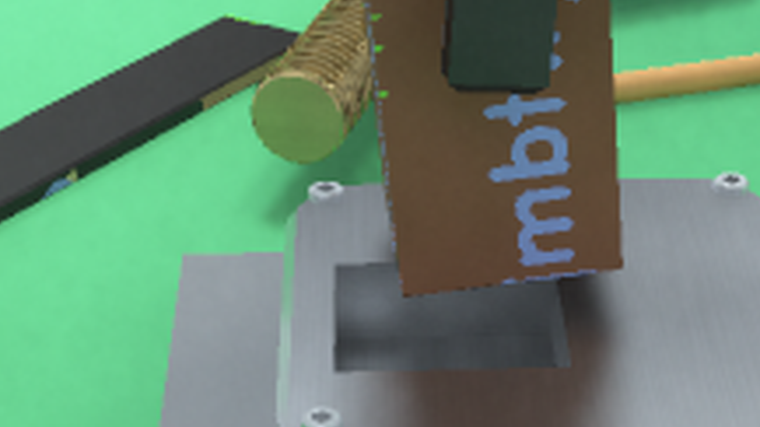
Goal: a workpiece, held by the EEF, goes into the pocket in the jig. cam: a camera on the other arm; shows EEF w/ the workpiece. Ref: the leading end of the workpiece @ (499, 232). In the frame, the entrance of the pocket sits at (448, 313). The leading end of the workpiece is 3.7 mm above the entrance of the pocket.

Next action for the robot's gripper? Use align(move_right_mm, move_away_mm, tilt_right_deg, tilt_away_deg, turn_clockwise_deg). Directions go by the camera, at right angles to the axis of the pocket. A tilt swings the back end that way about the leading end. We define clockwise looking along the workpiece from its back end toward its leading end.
align(-6.5, -15.2, 5, 2, 4)
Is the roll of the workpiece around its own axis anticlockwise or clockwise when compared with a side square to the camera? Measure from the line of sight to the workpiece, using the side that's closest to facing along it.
Anticlockwise
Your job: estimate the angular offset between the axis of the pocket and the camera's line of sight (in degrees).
62
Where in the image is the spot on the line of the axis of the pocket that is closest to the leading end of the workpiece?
(447, 286)
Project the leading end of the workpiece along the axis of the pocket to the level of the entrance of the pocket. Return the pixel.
(499, 258)
